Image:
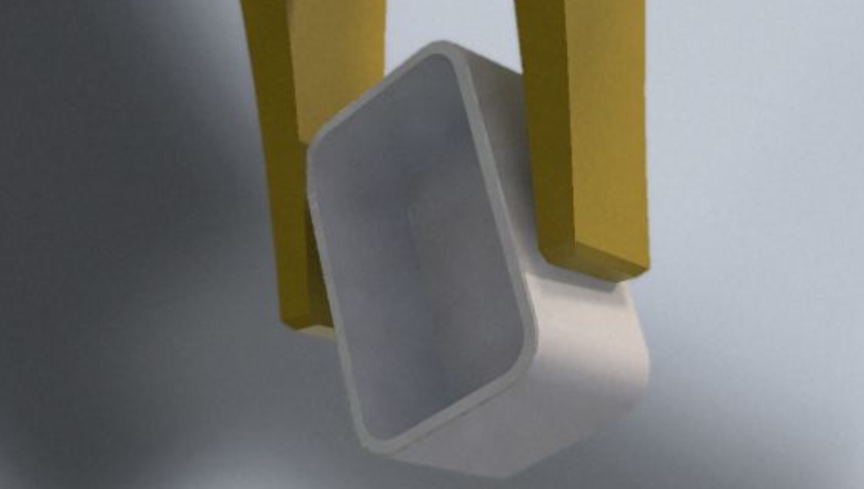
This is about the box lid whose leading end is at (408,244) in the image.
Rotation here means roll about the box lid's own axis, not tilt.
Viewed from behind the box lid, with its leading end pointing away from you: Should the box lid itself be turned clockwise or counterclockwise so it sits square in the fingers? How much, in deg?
Counterclockwise, 14°

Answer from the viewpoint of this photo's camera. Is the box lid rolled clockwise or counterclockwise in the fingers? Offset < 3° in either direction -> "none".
Counterclockwise

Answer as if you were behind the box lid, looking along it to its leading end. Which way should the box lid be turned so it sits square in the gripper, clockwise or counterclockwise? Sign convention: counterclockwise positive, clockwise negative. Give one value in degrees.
+14
